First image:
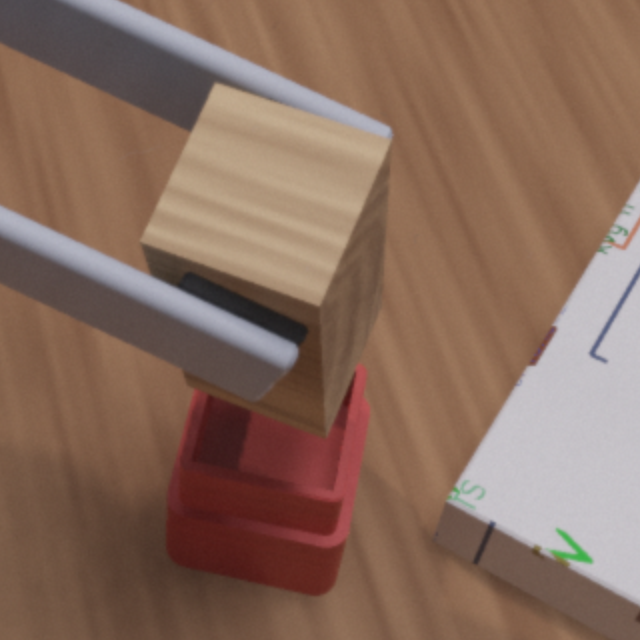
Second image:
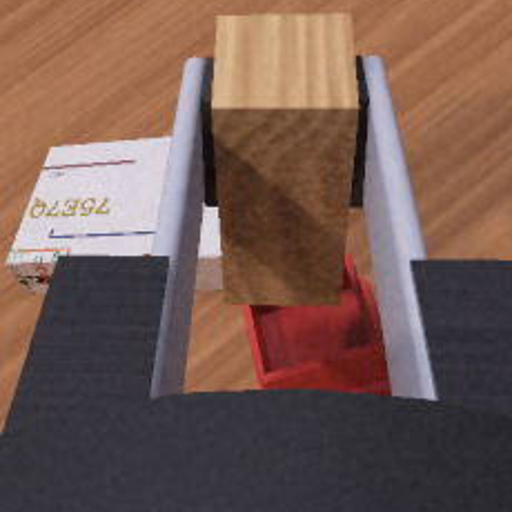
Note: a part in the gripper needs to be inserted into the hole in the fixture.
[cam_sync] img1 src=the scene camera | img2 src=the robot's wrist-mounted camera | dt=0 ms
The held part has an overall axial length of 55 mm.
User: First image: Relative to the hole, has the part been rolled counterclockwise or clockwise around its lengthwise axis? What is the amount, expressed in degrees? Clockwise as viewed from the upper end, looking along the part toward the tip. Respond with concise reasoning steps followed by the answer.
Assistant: Across its tip, its midline runs from (216, 321) to (354, 372)
Matched to the hole, that would run from (211, 334) to (358, 358)
So it's rolled about 12° clockwise
Final answer: 12 degrees clockwise
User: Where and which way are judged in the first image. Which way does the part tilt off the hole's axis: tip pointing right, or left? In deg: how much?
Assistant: 5 degrees right
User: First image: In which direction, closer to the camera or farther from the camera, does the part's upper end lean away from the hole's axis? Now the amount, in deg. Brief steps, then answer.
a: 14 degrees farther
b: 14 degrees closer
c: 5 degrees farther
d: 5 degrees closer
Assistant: If it were straight, the part would be seen about 34° from end-on
It's seen about 20° from end-on
Its upper end leans 34 - 20 = 14° closer to the camera, so its tip points farther from the camera
Final answer: b
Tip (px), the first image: (284, 346)
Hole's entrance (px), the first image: (275, 415)
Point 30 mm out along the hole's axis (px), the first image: (289, 311)
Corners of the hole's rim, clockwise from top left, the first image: (220, 343), (356, 370), (333, 491), (190, 460)
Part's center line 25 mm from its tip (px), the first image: (276, 285)
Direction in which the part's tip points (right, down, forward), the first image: [0.16, 0.34, 0.93]
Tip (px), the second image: (281, 258)
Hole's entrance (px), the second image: (305, 314)
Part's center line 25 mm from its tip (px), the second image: (282, 178)
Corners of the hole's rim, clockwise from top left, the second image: (245, 288), (343, 257), (370, 342), (264, 374)
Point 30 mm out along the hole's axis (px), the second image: (269, 230)
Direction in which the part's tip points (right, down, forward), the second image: [0.07, 0.68, 0.73]
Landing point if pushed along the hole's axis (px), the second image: (305, 314)
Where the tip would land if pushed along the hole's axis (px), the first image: (275, 415)
